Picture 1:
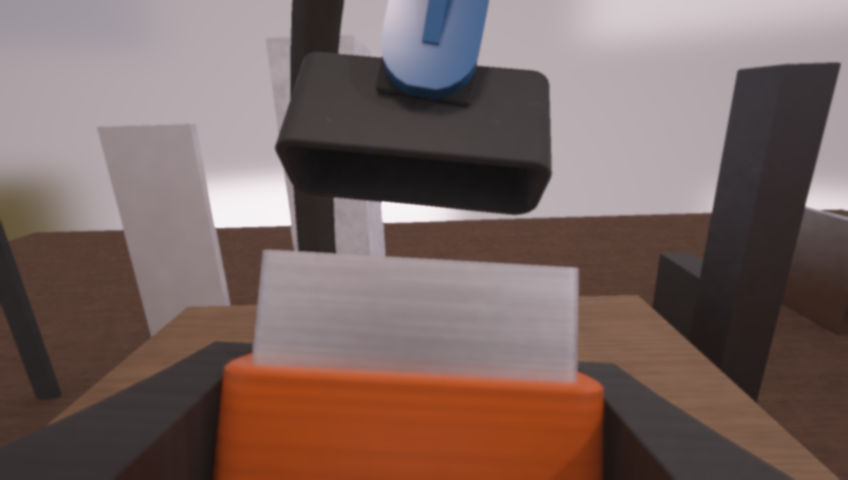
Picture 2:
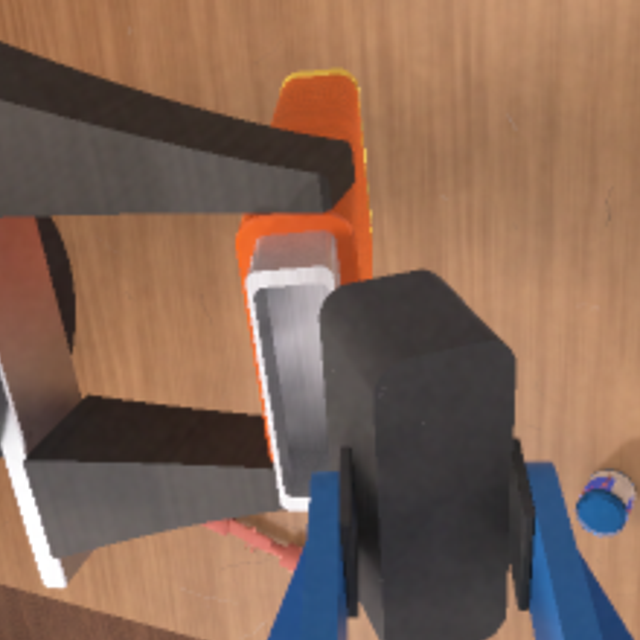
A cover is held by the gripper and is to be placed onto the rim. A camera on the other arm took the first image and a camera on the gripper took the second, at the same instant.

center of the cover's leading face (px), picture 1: [411, 181]
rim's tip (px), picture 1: [421, 262]
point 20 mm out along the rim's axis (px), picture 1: [428, 137]
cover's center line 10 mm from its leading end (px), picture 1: [417, 139]
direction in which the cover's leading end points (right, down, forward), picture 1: [-0.11, 0.89, -0.44]
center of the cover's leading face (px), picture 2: [387, 429]
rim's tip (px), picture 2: [305, 396]
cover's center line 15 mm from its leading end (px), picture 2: [426, 487]
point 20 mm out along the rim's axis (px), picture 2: [298, 465]
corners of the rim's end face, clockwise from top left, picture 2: [243, 272], [332, 265], [359, 505], [282, 511]
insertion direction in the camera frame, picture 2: [-0.01, -0.48, 0.88]
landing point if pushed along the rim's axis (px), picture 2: [385, 376]
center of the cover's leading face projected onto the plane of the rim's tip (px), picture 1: [406, 265]

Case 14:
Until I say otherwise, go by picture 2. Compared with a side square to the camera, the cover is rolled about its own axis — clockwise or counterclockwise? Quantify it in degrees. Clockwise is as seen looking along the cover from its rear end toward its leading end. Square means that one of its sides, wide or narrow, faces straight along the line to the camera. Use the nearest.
26 deg clockwise

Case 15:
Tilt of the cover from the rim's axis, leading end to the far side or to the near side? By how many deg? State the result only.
1 deg to the near side

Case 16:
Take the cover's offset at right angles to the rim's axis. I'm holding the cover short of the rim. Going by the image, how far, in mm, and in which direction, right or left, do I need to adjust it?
12.9 mm, left

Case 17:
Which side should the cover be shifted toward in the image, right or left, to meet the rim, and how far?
Left, 12.9 mm

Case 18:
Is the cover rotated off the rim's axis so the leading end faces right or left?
left

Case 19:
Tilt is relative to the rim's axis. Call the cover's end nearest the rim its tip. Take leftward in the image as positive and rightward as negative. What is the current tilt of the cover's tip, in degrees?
19°

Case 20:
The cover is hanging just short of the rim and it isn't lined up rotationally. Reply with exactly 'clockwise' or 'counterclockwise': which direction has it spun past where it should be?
clockwise

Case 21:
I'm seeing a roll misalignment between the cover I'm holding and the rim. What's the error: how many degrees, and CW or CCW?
2° CW

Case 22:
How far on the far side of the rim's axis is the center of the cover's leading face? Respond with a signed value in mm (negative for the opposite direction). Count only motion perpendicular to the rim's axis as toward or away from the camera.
-4.2

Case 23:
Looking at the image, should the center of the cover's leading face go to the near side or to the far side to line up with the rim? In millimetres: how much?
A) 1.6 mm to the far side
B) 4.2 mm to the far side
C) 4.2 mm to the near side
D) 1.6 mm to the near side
B

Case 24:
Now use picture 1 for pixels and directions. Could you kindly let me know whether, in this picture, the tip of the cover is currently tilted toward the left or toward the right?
The tip is tilted toward the left.

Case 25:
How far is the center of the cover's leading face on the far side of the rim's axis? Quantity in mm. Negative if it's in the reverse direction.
+13.4

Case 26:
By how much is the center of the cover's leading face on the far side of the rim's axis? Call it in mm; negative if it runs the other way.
+13.4
